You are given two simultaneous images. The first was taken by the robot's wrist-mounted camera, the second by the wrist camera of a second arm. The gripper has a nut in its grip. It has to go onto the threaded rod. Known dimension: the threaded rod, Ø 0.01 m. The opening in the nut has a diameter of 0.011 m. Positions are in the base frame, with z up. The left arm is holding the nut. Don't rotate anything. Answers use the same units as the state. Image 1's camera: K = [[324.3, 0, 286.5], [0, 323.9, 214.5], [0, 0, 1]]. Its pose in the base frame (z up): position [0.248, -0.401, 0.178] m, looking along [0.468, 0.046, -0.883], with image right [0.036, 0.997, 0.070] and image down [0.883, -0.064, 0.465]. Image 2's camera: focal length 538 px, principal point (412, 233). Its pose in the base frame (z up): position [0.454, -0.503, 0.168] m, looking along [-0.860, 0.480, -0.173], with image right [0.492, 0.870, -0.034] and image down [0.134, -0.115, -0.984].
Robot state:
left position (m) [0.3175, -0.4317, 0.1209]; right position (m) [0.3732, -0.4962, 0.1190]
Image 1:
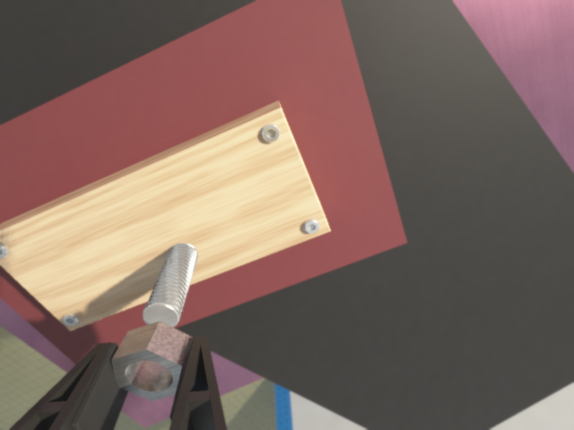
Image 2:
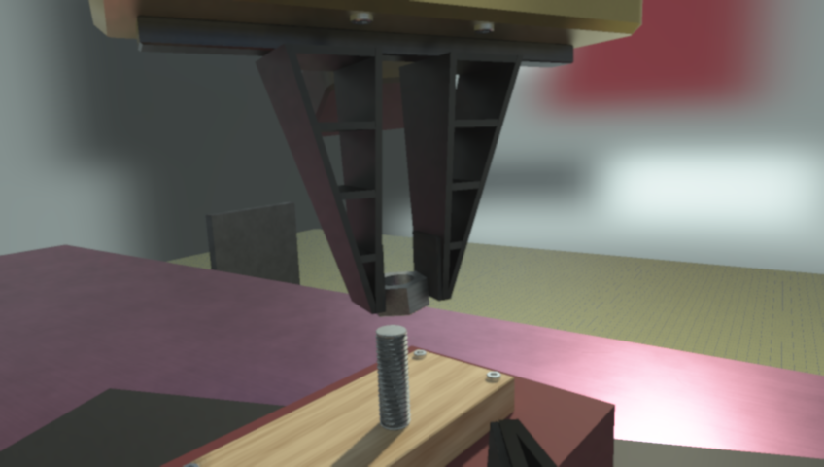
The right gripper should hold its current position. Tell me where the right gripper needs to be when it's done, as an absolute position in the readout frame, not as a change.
[0.3732, -0.4962, 0.1190]
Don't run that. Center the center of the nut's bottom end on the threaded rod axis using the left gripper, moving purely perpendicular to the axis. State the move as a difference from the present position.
[-0.0024, -0.0020, 0.0000]
